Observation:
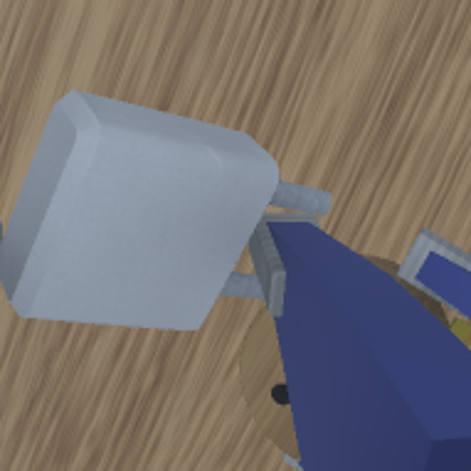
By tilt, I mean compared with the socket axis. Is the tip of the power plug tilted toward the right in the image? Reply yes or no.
yes

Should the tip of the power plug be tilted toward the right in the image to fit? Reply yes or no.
no

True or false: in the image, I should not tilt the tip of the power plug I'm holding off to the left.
False

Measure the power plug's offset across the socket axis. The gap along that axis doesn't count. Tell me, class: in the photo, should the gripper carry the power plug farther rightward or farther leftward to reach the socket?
It should carry it farther leftward.

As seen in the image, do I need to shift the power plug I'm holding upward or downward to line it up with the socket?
downward

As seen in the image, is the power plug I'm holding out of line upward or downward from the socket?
upward

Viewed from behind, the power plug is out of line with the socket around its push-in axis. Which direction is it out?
Clockwise

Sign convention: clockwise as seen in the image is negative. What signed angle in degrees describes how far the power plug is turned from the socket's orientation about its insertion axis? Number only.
-2.6

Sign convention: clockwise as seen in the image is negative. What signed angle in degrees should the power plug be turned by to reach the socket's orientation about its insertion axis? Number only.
2.6

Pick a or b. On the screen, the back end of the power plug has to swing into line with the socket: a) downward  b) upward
a

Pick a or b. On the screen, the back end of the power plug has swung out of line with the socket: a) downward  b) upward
b
